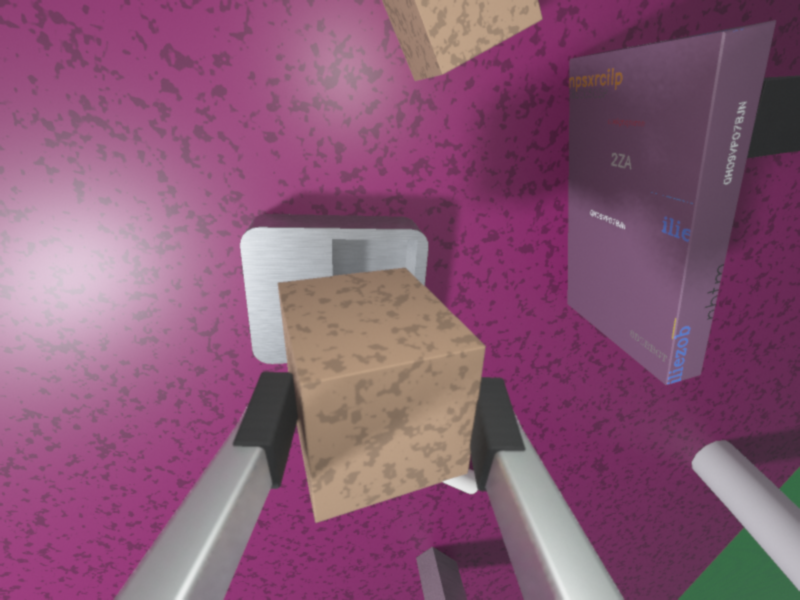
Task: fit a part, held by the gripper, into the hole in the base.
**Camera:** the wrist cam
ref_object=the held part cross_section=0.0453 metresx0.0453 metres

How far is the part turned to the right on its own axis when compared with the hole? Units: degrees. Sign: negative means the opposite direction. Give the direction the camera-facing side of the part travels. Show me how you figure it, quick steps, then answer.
Across its leading end, its midline runs from [284, 340] to [403, 320]
Matched to the hole, that would run from [284, 338] to [403, 322]
So it's rolled about 2° to the left
Final answer: -2
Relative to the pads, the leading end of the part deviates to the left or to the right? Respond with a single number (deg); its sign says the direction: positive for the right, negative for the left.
-20
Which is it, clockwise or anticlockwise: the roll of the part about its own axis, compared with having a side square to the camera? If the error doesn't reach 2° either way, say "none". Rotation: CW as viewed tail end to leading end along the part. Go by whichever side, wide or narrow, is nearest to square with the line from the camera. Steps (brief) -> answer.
Across its leading end, its midline runs from [284, 340] to [403, 320]
Square to the camera, that would run from [290, 357] to [400, 303]
So it's rolled about 20° clockwise
Final answer: clockwise
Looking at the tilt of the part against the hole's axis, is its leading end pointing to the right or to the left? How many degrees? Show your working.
Leading end at [347, 330]
50 mm back along its center line: [391, 421]
If it were straight, that would be at [357, 428]
The difference has a component of 34.8 px to the right
At about 3.82 px/mm, that's 34.8 / 3.82 = 9.1 mm
Its tail end leans asin(9.1 / 50) = 10° that way, so its leading end points to the left
Final answer: left, 10°
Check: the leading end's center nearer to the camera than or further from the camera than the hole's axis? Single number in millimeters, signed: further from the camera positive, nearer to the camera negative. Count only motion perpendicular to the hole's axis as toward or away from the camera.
-16.3
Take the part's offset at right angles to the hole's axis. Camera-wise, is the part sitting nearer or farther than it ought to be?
nearer
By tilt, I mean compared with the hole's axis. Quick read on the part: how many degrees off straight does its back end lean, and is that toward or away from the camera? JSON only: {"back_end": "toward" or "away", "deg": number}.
{"back_end": "away", "deg": 2}
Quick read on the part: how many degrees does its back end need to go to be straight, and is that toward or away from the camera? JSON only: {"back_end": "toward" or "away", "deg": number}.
{"back_end": "toward", "deg": 2}
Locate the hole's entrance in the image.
[374, 279]
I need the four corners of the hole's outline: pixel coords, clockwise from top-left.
[331, 239], [417, 239], [411, 314], [332, 316]
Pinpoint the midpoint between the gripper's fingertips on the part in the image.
[383, 396]
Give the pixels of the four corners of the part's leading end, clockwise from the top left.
[277, 282], [405, 267], [402, 367], [290, 391]
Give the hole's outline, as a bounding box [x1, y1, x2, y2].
[331, 239, 417, 316]
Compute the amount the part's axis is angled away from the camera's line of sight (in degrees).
33°
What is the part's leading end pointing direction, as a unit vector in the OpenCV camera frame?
[-0.36, -0.42, 0.84]
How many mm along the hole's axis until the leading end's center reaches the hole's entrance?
77.0 mm
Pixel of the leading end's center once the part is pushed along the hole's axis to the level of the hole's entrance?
[339, 258]
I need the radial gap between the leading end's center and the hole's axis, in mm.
23.2 mm
